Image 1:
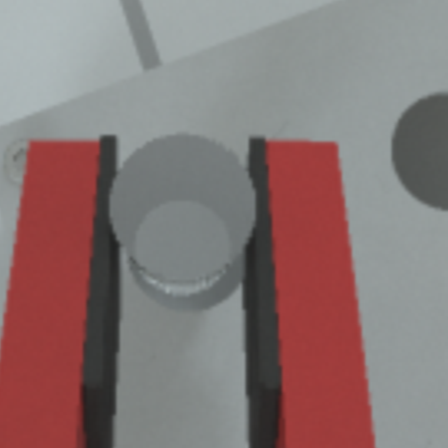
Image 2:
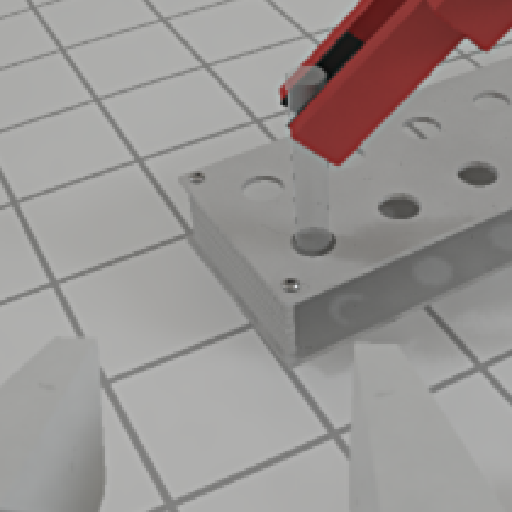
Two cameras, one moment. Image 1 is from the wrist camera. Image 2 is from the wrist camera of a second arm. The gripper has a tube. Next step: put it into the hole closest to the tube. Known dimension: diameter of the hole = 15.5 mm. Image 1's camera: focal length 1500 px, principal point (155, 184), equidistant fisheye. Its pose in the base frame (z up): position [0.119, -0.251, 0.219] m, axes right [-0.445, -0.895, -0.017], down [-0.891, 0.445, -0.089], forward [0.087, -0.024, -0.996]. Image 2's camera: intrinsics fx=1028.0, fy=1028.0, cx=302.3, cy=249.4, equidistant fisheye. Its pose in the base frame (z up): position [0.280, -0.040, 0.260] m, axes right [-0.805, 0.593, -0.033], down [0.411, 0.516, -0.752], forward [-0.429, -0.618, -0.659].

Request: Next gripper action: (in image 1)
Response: It's lined up and straight, so guide it straight in.
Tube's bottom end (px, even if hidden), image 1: (182, 248)
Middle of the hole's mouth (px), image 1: (189, 250)
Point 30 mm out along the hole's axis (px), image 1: (190, 237)
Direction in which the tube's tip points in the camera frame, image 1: [0.02, 0.09, 1.00]
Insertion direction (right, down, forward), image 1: [0.02, 0.09, 1.00]
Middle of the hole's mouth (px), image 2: (313, 241)
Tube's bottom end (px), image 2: (313, 240)
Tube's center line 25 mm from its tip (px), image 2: (310, 181)
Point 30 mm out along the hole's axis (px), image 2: (311, 170)
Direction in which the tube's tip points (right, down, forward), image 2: [0.04, 0.75, 0.66]
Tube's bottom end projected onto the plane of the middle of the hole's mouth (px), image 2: (313, 243)
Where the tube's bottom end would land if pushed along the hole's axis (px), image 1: (182, 248)
